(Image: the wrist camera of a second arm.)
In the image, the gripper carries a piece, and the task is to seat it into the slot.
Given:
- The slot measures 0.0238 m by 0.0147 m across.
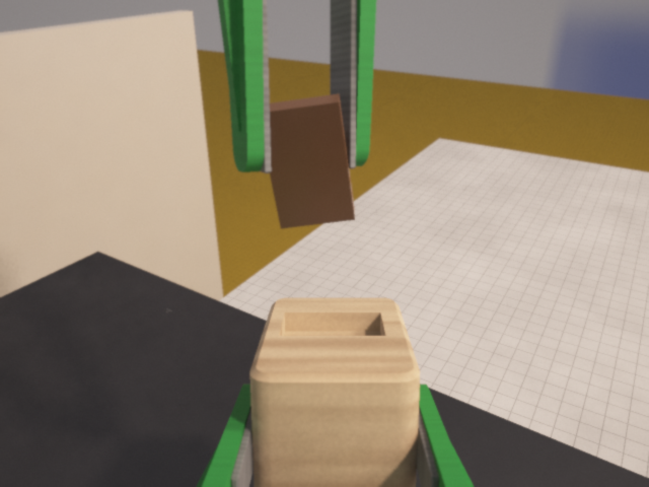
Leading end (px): x=318, y=217
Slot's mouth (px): x=332, y=323
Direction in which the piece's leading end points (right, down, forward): [0.14, 0.88, 0.45]
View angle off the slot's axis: 68.5°
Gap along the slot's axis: 26 mm
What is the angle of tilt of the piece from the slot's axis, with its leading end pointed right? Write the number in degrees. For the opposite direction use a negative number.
8.2
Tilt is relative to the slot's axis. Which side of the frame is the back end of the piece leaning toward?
Left
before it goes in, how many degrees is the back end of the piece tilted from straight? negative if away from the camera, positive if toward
+13.8°
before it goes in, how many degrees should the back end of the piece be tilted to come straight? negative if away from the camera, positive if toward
-13.8°
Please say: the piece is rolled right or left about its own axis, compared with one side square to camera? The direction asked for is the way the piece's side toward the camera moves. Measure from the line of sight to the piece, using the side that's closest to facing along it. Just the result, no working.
Left
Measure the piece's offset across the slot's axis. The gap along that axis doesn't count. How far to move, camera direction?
1 mm away from the camera.
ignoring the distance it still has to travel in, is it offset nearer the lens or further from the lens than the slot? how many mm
nearer the lens, 1 mm
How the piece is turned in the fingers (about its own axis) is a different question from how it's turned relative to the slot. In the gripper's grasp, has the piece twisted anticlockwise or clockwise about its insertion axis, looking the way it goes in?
Clockwise
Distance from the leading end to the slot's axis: 3 mm
